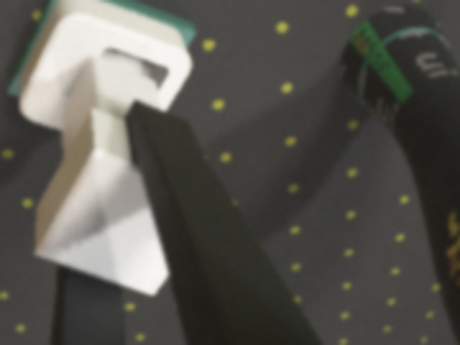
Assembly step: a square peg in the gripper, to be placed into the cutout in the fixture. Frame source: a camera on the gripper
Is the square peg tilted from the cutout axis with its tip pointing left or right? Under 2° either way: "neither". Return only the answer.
neither
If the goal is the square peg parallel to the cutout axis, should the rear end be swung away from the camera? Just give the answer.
yes
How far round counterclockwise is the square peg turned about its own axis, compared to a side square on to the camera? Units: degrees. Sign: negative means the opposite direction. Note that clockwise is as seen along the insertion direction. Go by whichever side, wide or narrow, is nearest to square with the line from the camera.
-34
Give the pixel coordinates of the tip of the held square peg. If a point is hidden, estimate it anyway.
(109, 97)
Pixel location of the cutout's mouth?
(123, 86)
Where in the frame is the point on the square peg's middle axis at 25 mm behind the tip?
(114, 137)
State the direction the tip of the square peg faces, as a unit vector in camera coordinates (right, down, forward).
[-0.02, -0.42, 0.91]
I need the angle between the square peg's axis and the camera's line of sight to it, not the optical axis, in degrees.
27
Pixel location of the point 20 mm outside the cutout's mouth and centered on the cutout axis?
(131, 125)
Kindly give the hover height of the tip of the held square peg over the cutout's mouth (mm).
4.2
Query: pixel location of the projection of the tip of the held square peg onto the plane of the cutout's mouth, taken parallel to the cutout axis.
(107, 90)
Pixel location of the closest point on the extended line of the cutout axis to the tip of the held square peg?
(125, 93)
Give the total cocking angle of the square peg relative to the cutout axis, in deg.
10
